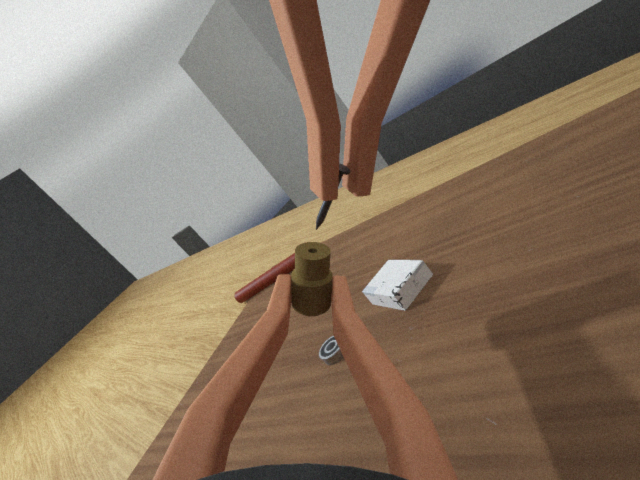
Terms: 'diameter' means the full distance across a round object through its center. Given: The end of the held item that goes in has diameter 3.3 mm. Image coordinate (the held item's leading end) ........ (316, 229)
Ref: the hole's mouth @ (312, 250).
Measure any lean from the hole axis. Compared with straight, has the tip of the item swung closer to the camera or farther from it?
farther

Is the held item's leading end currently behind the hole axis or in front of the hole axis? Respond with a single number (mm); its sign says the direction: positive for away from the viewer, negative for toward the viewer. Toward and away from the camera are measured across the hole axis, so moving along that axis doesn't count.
-3.5

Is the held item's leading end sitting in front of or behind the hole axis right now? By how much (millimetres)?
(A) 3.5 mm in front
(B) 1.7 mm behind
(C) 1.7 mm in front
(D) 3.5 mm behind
A

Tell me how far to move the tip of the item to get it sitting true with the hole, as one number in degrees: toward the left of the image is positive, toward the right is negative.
-18°

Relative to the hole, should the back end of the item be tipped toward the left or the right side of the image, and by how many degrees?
Toward the left side, 18 degrees

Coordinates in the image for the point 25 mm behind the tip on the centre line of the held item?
(338, 174)

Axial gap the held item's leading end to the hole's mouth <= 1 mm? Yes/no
no

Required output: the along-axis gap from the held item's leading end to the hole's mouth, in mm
11.8 mm

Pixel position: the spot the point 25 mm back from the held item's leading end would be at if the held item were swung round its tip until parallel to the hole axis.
(318, 169)

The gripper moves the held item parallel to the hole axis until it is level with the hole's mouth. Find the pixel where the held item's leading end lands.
(315, 254)
